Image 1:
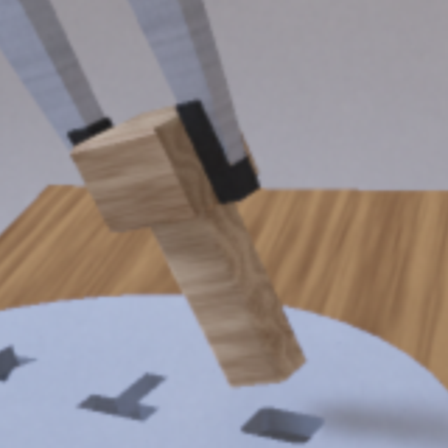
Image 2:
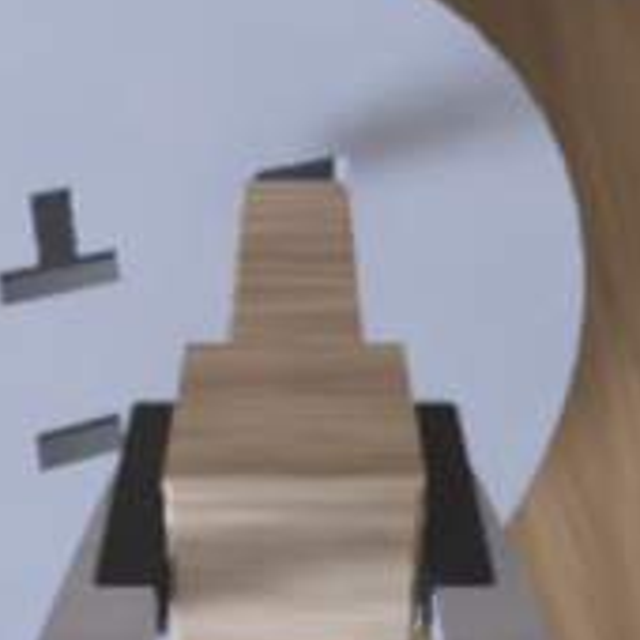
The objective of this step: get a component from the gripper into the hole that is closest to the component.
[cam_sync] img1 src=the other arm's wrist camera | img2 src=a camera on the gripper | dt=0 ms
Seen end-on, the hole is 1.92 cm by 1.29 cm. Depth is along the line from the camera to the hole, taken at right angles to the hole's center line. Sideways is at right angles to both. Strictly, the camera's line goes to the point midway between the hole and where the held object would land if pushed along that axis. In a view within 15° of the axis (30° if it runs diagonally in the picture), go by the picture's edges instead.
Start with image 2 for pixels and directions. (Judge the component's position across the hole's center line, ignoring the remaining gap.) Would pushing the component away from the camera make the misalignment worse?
No
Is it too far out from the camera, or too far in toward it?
Too far in toward the camera, 6 mm.
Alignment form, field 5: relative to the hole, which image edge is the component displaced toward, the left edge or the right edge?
Left edge
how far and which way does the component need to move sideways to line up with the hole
3 mm right
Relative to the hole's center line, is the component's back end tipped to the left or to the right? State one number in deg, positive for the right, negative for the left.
-17
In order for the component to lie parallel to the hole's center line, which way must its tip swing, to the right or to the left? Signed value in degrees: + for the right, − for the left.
-17
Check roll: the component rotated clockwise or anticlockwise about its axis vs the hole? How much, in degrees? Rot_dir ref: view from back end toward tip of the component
clockwise, 2°
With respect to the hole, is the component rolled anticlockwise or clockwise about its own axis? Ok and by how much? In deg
clockwise, 2°
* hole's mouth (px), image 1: (283, 425)
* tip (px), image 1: (268, 373)
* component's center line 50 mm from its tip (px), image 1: (180, 189)
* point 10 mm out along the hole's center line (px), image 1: (277, 392)
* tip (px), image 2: (294, 211)
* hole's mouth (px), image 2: (301, 193)
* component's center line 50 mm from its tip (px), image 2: (294, 448)
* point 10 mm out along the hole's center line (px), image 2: (318, 222)
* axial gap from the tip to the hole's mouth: 12 mm
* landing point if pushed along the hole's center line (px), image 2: (274, 176)
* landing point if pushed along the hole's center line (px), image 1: (274, 412)
